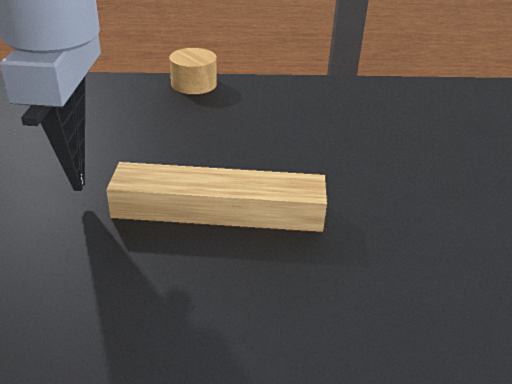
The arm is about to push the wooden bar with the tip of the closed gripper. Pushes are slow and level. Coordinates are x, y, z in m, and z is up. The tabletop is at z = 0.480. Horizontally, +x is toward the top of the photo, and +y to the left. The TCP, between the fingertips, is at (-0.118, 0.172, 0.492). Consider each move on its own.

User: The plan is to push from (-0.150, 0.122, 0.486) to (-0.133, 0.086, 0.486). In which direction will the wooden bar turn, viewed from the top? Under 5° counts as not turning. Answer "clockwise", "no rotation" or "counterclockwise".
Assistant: clockwise

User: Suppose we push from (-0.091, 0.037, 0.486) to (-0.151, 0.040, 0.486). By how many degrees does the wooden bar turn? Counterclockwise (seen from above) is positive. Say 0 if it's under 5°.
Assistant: -35

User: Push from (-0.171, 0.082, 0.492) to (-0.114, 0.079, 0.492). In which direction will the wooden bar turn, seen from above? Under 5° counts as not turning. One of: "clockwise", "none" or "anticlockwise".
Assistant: clockwise

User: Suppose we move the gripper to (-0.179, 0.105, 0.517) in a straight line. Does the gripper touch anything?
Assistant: Yes

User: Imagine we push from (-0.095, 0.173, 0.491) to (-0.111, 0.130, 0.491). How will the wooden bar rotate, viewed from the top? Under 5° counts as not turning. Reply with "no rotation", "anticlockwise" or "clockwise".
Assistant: no rotation

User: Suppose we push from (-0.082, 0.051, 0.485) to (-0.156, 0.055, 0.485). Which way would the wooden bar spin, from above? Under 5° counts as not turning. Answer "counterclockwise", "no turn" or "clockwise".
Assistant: clockwise
